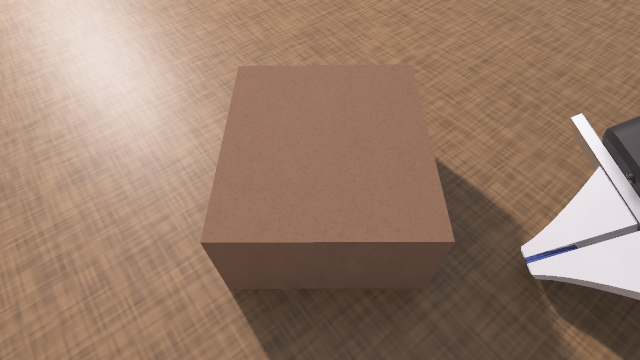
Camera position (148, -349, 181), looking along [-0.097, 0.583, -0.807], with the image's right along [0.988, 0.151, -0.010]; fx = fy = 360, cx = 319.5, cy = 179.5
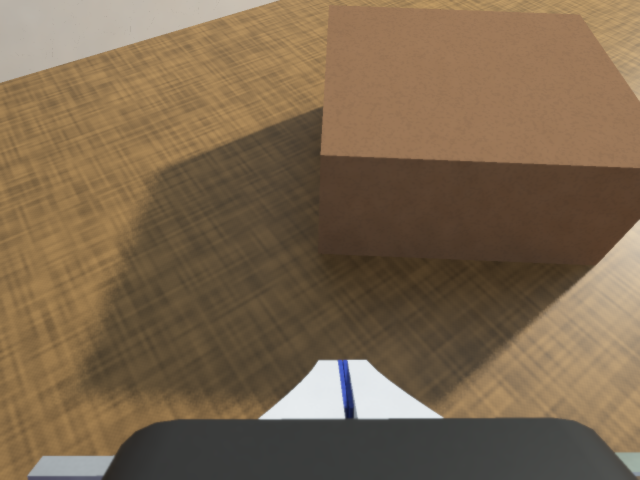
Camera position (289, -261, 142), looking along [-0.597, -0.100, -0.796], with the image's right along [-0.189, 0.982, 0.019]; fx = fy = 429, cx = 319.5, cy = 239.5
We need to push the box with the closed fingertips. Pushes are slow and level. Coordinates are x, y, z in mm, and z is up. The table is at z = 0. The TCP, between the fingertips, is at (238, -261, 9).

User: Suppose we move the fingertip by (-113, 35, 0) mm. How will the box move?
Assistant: It slides along with almost no turn.

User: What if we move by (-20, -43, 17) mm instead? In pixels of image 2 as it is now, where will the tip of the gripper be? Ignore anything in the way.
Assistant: (222, 264)
